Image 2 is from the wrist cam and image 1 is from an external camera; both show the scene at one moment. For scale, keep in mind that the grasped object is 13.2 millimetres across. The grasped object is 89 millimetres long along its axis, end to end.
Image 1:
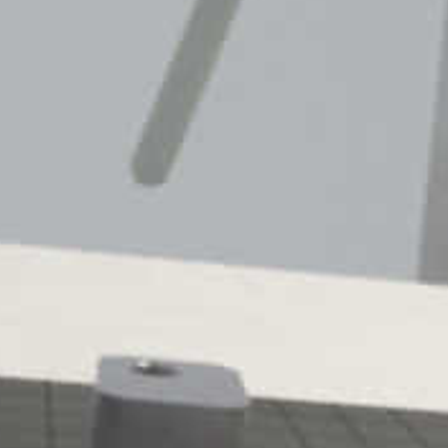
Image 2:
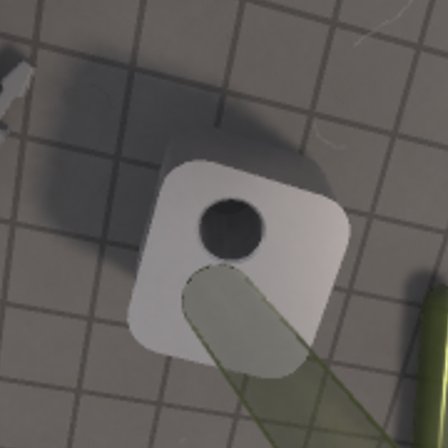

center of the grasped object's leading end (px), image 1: [143, 185]
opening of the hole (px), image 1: [153, 369]
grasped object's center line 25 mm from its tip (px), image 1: [171, 115]
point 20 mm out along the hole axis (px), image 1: [158, 310]
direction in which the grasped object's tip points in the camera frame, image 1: [-0.36, 0.93, 0.11]
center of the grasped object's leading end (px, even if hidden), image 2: [208, 287]
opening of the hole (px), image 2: [231, 231]
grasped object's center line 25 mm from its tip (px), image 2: [257, 350]
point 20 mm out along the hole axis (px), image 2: [234, 258]
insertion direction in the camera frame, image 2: [-0.16, -0.43, 0.89]
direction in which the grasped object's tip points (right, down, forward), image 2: [-0.44, -0.46, 0.77]
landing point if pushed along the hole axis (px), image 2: [206, 195]
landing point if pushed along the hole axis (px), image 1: [128, 361]

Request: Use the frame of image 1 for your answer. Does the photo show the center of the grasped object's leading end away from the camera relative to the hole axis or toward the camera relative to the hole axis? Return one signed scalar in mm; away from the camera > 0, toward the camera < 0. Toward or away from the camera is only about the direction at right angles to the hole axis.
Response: 6.5

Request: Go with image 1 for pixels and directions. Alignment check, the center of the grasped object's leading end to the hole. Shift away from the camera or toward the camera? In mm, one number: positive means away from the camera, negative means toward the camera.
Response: -6.5

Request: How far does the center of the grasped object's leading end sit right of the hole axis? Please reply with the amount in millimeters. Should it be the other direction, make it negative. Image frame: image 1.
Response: -8.5

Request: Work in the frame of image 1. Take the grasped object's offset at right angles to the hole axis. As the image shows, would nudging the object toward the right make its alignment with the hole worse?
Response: No

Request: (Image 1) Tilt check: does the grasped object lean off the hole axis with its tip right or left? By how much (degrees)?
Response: 17.3° left
